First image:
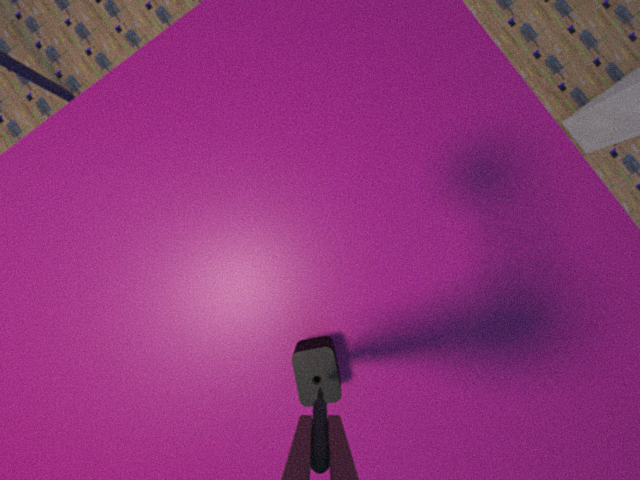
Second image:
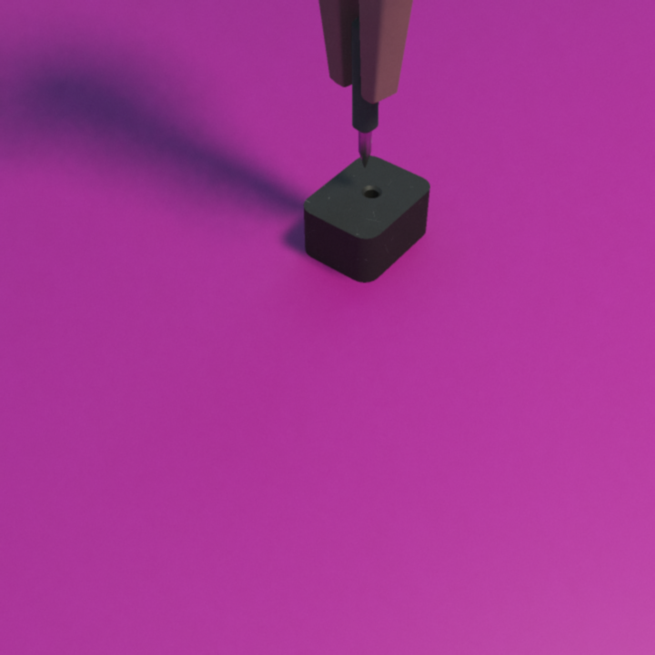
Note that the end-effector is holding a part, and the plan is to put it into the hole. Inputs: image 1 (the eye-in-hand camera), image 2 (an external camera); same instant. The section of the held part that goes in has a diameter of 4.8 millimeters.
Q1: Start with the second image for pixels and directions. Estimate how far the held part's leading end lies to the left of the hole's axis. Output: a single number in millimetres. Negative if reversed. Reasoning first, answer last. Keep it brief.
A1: Tip at (364,167), hole at (371,191)
Gap along the axis ≈ 10.4 mm
Pushed straight in, it lands at (364,189)
Its miss has a component of 7.6 px left
Scale that way ≈ 2.72 px/mm
Offset = 7.6 / 2.72 = 2.8 mm
Answer: 2.8

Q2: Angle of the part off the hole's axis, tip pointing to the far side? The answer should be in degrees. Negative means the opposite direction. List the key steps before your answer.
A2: If it were straight, the part would be seen about 53° from end-on
It's seen about 55° from end-on
Its rear end leans 55 - 53 = 2° to the far side, so its tip points to the near side
Answer: -2

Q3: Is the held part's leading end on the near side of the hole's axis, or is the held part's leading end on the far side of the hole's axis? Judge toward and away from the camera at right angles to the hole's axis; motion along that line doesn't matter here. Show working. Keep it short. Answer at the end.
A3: The second image: tip at (364,167), hole at (371,191)
The first image: tip at (319,387), hole at (317,380)
Let g be the gap along the axis, d the offset away from the second image's camera, and s the offset to the right in the second image
s ≈ -2.8 mm
In the second image it looks 8.7 mm out along the axis: 0.78 g + 0.62 d = 8.7
In the first image it looks 2.5 mm across the axis (right is positive): 0.79 d - 0.62 s = 2.5
Solving: g = 10.4 mm, d = 1.0 mm
Answer: far side
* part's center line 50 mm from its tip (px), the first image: (319,454)
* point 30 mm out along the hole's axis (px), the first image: (314,409)
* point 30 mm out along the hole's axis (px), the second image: (374,122)
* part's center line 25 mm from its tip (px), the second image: (365,105)
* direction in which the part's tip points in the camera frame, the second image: [0.02, 0.71, 0.70]
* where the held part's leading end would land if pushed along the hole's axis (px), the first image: (320,378)

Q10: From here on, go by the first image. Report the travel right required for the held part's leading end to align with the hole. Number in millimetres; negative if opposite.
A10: -2.5

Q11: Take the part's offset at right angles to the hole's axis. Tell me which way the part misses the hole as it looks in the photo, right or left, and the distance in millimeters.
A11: Right, 2.5 millimeters

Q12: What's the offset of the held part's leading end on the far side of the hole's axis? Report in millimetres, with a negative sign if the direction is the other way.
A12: -1.5

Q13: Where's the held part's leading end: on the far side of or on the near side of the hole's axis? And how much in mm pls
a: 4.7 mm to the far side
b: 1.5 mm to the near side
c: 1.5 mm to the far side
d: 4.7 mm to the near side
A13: b
